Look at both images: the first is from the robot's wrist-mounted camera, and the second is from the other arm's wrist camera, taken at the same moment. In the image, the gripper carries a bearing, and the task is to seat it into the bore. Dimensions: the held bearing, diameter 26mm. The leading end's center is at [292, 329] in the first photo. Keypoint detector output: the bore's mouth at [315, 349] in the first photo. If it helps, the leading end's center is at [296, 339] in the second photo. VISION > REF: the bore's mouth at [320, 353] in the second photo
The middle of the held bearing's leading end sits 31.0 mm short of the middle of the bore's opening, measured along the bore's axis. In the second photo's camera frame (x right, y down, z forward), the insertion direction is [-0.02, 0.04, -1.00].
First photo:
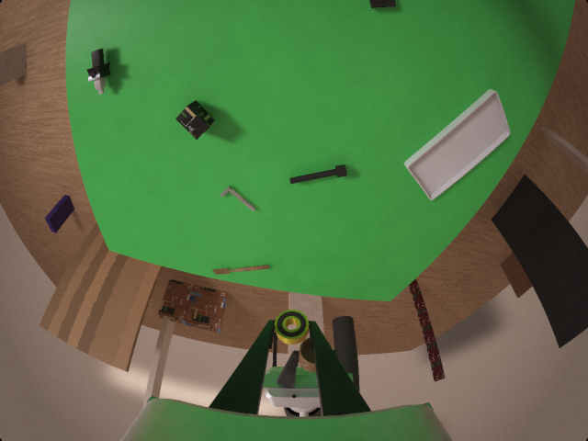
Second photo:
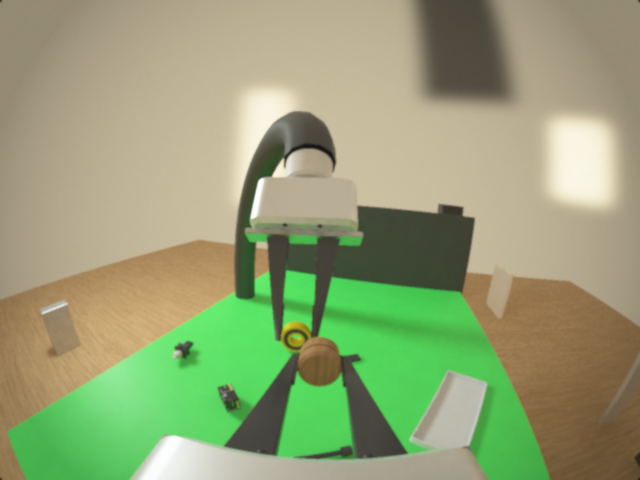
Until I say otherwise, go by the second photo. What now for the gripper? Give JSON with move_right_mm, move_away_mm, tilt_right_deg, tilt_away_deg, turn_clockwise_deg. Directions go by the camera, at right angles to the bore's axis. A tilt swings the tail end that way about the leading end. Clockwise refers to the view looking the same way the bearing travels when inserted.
{"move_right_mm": 20.5, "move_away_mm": -6.5, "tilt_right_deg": 4, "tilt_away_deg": 4, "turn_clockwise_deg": 0}

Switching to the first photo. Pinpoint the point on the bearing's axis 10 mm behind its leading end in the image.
[291, 324]

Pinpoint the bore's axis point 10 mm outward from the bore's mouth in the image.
[316, 345]

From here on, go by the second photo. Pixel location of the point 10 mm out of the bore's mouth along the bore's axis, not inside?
[320, 347]

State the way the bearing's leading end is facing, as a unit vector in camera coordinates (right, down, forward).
[0.05, 0.13, -0.99]

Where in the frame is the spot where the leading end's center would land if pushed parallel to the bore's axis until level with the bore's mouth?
[291, 356]

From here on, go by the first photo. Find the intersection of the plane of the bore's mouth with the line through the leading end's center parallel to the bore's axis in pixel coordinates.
[291, 345]
